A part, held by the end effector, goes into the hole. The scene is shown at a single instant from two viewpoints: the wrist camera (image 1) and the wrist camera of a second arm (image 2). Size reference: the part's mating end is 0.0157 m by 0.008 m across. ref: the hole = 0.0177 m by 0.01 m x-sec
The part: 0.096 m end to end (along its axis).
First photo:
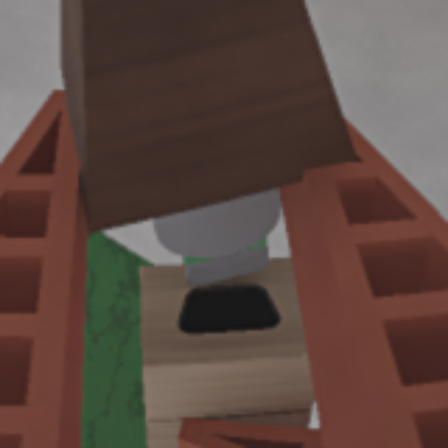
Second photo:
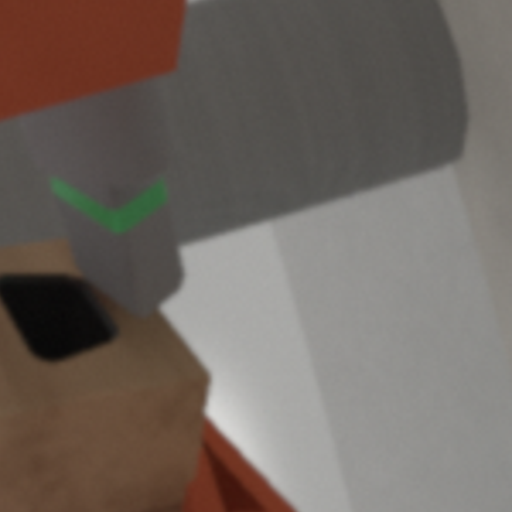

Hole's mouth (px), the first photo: (227, 308)
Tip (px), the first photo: (225, 262)
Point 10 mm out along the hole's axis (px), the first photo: (229, 274)
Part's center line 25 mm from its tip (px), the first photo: (215, 201)
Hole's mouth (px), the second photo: (56, 311)
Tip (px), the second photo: (135, 283)
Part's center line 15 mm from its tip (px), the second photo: (106, 171)
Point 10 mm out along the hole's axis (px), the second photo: (60, 236)
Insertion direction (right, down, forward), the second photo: [-0.02, 0.88, 0.47]
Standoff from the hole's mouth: 2.3 mm
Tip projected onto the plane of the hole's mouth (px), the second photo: (134, 300)
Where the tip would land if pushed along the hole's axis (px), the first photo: (225, 269)

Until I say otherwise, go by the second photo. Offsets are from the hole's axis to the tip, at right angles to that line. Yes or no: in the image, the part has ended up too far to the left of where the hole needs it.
No

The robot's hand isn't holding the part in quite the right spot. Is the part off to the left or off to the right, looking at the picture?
It's off to the right.

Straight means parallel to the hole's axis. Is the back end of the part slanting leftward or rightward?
It slants leftward.

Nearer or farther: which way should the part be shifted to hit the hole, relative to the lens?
Nearer

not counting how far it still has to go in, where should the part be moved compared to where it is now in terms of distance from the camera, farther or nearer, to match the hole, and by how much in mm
nearer, 3.7 mm

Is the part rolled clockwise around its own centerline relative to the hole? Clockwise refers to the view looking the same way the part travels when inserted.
No

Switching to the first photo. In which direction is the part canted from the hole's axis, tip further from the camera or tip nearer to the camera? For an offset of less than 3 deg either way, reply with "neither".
Further

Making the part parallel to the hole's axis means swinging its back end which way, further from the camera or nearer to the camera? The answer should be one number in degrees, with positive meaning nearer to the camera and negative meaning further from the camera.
-17

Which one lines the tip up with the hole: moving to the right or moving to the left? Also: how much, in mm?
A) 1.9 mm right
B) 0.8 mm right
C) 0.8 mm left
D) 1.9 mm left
B

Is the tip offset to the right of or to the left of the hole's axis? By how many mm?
0.8 mm left
